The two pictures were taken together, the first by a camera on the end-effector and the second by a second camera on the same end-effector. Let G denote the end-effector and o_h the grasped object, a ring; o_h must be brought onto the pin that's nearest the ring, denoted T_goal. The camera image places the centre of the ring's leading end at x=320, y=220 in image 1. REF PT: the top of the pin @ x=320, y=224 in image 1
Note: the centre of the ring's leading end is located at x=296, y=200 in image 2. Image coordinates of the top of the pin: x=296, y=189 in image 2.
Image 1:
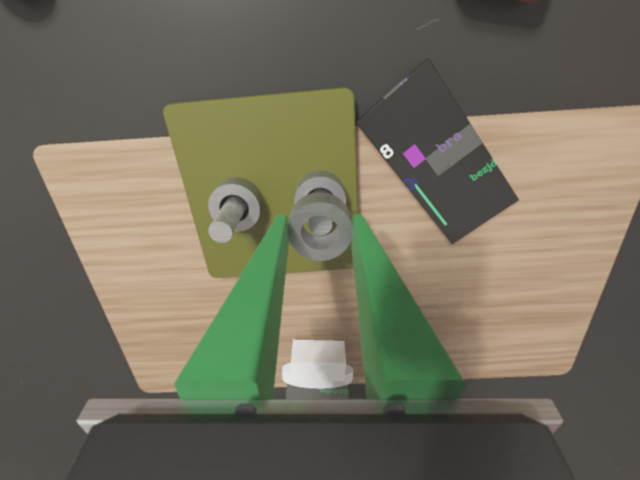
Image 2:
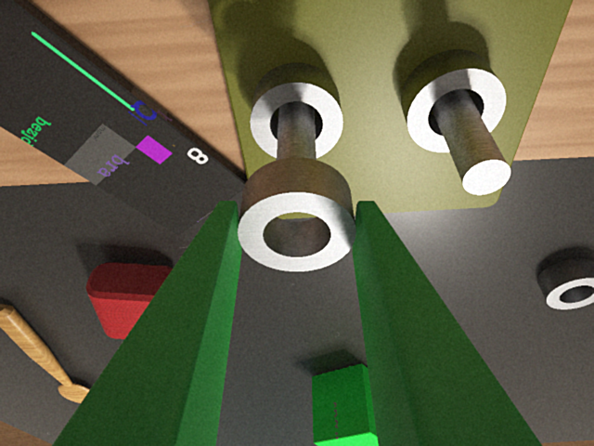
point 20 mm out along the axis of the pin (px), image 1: x=320, y=243
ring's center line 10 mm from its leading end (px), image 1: x=320, y=229
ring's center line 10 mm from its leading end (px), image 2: x=296, y=226
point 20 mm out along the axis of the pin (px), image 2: x=296, y=245
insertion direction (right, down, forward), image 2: [0.00, -0.73, 0.69]
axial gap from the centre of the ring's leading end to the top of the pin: 0.12 cm
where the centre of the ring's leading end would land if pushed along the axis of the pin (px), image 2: x=296, y=197
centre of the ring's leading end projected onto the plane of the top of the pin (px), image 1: x=320, y=219
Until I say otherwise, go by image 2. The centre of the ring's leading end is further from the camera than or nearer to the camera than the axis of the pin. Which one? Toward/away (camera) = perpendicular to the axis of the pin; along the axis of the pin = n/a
further
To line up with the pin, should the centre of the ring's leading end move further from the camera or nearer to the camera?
nearer
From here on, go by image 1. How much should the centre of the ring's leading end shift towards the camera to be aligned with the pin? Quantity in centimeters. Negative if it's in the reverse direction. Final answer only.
-0.27
